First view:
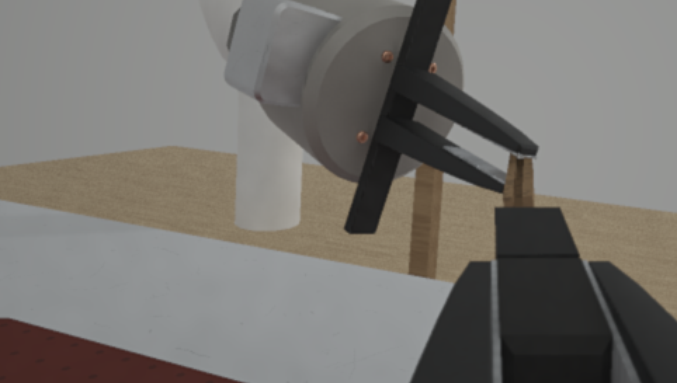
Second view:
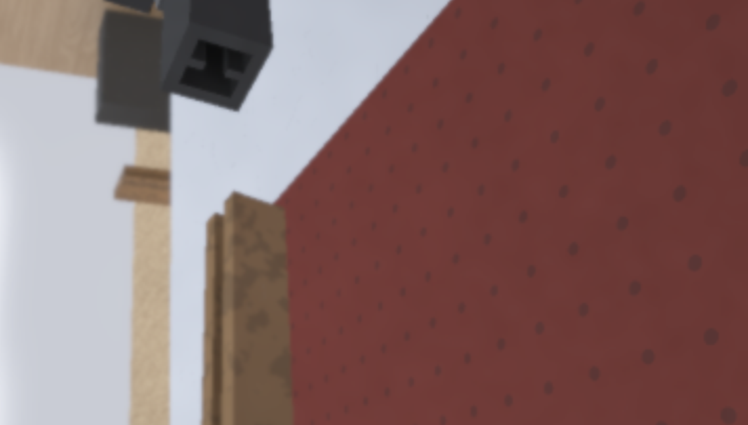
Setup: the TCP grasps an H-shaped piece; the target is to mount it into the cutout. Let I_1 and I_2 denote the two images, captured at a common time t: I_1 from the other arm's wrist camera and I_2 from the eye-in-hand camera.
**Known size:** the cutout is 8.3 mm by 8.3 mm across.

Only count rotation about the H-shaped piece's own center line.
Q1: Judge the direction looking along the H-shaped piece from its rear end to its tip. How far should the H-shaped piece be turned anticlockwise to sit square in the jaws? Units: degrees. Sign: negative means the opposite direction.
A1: +25.7
